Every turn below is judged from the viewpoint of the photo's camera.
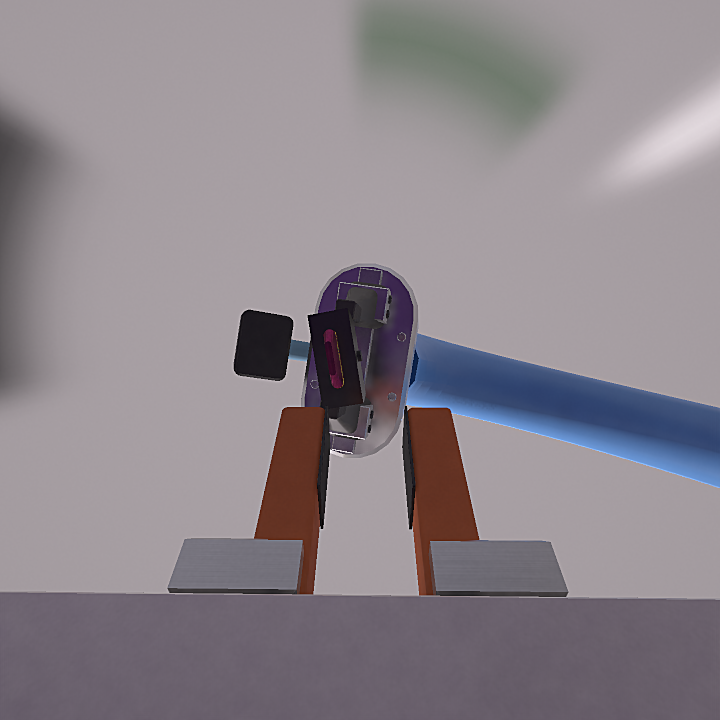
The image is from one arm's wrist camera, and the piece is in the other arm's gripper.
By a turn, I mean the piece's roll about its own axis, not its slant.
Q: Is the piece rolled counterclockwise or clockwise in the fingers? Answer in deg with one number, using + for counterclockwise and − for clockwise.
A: 19
